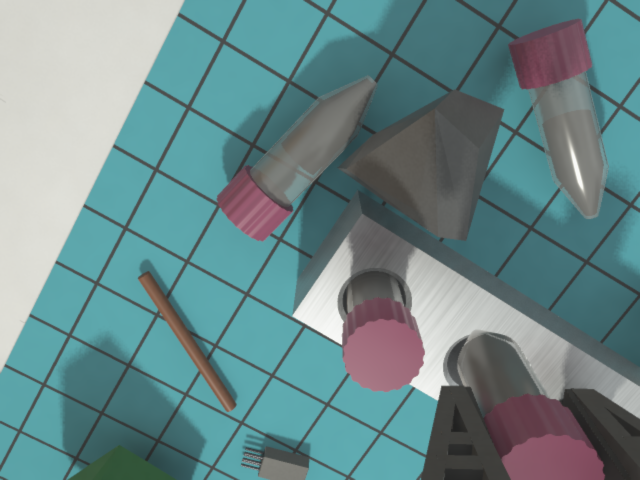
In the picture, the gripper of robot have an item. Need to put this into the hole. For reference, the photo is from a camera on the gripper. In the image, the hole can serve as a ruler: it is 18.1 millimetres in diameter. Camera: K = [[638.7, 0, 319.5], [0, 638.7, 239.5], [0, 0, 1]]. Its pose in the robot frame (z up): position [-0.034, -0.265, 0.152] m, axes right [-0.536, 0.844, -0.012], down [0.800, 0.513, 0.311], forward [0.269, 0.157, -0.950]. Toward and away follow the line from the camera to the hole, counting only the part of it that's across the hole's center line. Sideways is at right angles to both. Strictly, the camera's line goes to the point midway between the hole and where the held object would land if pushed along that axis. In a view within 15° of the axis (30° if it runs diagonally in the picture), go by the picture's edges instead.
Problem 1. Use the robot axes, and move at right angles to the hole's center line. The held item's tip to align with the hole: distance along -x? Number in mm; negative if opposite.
-12.4
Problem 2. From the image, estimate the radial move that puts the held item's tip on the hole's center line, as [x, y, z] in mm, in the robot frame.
[12.4, 14.9, 0.0]
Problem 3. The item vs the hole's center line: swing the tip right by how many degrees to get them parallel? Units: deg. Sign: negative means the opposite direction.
0
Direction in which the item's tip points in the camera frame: [0.01, -0.31, 0.95]
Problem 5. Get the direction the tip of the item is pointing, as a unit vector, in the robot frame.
[0.00, 0.00, -1.00]
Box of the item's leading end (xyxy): [469, 329, 484, 342]
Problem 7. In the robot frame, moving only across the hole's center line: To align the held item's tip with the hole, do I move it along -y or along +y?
+y
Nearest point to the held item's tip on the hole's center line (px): [494, 399]
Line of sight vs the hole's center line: 32°
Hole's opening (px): [479, 365]
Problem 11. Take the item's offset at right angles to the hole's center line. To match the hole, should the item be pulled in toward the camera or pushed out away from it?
Pushed out
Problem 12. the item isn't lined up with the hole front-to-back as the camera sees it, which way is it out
forward, toward the camera
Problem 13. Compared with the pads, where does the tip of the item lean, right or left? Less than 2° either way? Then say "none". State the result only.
none
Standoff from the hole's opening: 17.9 mm
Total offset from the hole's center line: 19.3 mm
